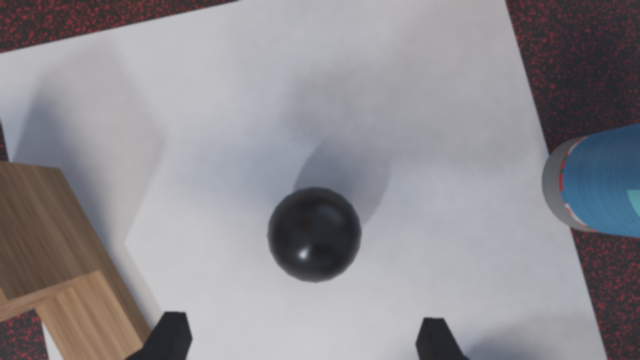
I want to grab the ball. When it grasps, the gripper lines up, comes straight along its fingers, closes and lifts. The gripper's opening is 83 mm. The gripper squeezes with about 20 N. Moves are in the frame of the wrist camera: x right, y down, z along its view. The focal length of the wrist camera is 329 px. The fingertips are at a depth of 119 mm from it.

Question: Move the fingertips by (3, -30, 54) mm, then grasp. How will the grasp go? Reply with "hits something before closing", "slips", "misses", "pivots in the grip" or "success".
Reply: success

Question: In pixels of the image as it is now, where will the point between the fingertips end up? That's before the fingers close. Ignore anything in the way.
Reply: (315, 225)

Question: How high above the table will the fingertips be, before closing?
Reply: 33 mm

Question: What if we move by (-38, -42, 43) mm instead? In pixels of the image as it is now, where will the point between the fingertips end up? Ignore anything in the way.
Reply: (231, 203)

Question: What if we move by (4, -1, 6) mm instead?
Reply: (315, 319)

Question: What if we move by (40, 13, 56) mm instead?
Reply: (385, 304)

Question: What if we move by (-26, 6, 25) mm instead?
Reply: (249, 316)
